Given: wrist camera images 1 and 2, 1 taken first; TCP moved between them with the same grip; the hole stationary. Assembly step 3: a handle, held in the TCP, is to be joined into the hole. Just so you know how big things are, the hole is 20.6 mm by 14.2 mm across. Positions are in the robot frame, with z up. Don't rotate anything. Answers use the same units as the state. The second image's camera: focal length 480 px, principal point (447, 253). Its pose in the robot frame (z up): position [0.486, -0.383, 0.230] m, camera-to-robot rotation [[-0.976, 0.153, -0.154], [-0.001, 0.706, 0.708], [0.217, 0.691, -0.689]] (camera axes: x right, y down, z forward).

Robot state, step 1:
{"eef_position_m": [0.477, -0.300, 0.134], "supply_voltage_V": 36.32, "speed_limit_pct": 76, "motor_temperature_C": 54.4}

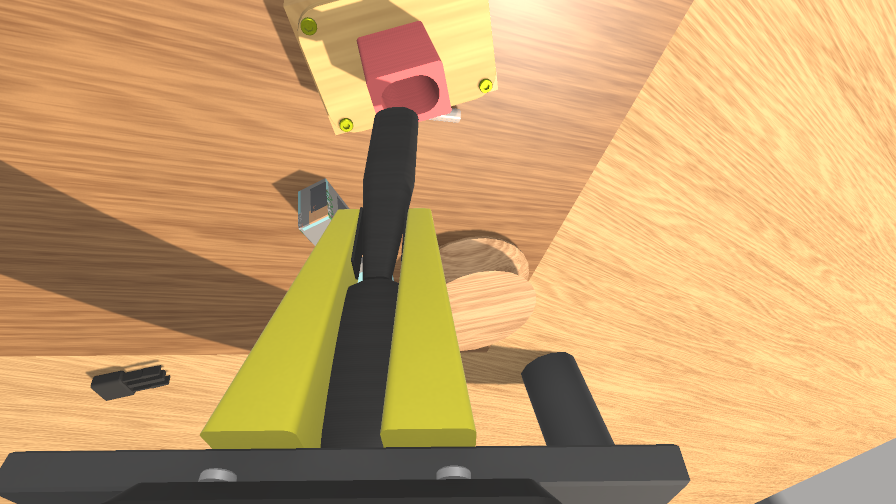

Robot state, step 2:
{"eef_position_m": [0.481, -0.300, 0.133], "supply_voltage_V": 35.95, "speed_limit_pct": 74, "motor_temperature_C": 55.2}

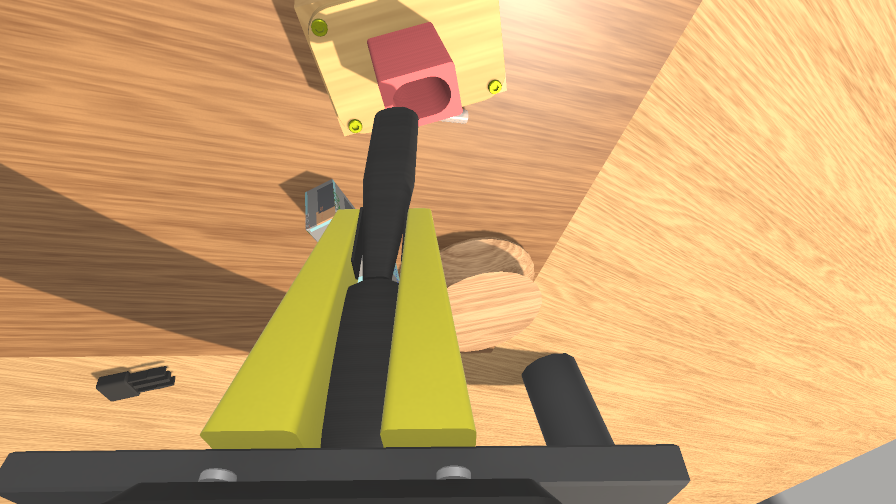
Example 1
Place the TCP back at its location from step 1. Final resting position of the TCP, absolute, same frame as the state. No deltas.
[0.477, -0.300, 0.134]

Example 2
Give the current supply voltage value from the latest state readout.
35.95 V

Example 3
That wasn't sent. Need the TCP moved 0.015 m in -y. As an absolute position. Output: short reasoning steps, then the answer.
Now at [0.481, -0.300, 0.133]
Move by [0.000, -0.015, 0.000]
x: 0.481 + 0.000 = 0.481
y: -0.300 - 0.015 = -0.315
z: 0.133 + 0.000 = 0.133
=> [0.481, -0.315, 0.133]
